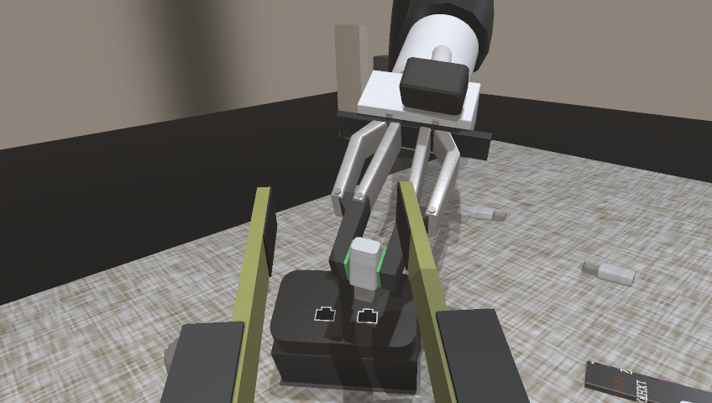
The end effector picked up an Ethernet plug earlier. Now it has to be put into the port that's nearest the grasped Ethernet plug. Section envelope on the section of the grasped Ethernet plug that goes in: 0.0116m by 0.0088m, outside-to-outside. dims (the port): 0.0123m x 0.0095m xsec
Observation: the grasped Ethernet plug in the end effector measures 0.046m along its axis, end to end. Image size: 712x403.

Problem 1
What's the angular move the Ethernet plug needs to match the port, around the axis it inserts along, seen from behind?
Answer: 13 degrees counterclockwise
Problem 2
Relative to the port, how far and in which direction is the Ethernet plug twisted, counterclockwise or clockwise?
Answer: It's twisted 13° clockwise.
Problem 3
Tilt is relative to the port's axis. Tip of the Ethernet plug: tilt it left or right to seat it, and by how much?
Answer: Right by 6°
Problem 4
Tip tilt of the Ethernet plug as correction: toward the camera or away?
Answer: As correction, the tip should be tilted 6° away from the camera.
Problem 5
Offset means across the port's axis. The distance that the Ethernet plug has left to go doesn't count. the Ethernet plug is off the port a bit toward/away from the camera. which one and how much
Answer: toward, 2 mm
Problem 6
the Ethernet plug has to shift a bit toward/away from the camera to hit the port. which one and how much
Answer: away, 2 mm
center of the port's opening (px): [367, 317]
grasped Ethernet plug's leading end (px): [364, 297]
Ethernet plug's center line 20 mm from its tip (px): [364, 276]
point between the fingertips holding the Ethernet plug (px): [362, 275]
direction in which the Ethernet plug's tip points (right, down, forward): [-0.01, 0.77, 0.63]
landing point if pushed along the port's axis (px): [367, 319]
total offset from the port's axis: 0.2 cm
